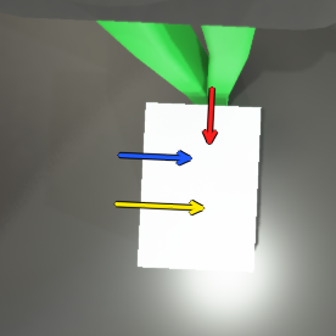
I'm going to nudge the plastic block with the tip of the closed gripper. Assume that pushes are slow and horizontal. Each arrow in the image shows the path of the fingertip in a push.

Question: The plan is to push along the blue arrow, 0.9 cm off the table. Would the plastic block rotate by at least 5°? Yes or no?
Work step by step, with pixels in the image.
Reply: The push goes from (119, 155) to (188, 158).
In the image, it goes mostly right.
The center of mass is at (205, 189).
The push's line passes above the center of mass.
Pushing right, above the center of mass, turns it clockwise.
Answer: Yes
